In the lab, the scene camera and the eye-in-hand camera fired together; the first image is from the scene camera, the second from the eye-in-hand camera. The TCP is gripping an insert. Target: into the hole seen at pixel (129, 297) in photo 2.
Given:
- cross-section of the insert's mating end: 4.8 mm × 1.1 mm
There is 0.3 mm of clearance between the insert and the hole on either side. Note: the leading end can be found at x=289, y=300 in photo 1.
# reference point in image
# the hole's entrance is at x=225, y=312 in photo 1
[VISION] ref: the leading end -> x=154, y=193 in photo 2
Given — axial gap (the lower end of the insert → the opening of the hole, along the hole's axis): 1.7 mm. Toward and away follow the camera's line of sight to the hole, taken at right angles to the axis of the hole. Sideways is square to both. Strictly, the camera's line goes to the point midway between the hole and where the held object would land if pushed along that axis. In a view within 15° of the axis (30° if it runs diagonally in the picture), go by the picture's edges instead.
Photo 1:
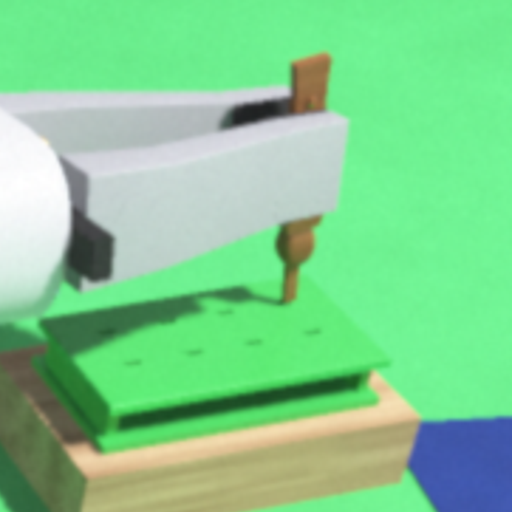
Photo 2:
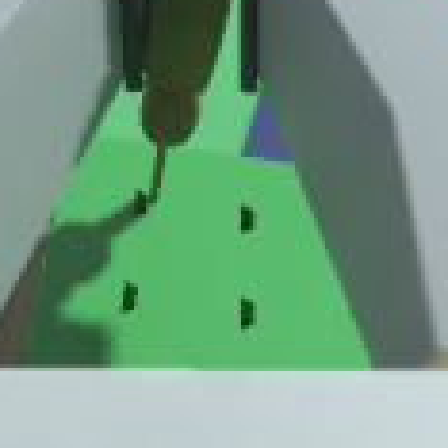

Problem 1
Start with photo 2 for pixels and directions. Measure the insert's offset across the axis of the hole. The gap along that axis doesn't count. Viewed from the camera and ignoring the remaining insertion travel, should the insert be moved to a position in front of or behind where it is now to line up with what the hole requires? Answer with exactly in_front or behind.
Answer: in_front
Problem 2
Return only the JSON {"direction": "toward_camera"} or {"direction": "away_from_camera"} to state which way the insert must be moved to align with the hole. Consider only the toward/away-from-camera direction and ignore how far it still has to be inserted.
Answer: {"direction": "toward_camera"}
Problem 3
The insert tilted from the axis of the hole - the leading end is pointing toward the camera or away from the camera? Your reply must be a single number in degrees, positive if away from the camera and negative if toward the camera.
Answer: 9
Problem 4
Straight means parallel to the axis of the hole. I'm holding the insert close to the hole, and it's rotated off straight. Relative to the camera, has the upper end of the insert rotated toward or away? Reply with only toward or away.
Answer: toward
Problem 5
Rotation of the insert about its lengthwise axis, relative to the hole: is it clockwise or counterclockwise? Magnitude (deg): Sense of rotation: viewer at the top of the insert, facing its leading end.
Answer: Can't tell exactly from this view: probably between 23 degrees clockwise and 8 degrees counterclockwise. A closer look or another angle would help.
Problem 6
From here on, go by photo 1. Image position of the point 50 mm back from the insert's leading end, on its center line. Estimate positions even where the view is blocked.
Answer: x=304, y=137
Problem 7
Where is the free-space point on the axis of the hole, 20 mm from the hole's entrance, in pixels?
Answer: x=240, y=247
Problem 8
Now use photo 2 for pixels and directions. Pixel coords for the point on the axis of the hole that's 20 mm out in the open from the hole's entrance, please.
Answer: x=152, y=171
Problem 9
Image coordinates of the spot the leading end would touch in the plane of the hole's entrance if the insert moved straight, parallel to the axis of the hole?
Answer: x=152, y=202
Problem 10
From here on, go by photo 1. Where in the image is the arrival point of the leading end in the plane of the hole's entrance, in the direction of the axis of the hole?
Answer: x=288, y=305
